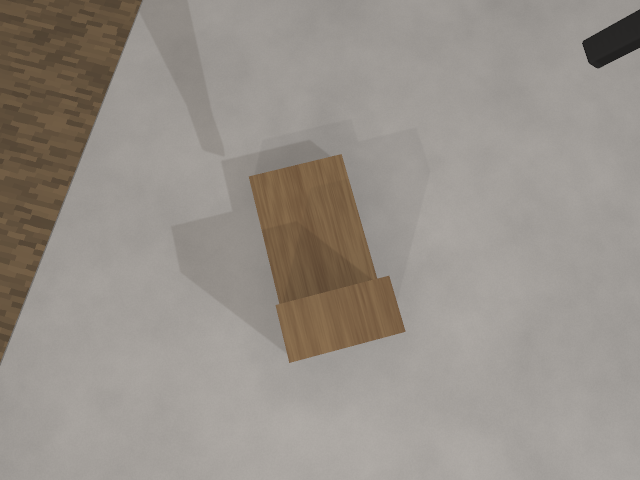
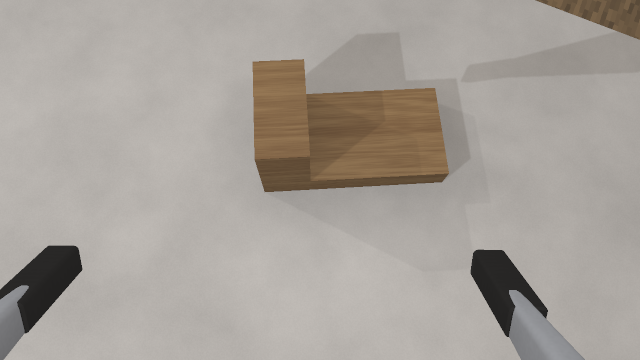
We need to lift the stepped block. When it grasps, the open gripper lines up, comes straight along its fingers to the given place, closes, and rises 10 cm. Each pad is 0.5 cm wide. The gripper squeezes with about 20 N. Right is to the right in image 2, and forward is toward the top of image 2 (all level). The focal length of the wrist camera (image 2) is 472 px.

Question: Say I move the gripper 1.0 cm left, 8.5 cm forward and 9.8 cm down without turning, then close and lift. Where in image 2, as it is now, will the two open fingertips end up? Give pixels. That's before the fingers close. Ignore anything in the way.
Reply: (174, 130) and (376, 133)

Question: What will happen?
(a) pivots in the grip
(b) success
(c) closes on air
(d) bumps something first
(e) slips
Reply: b
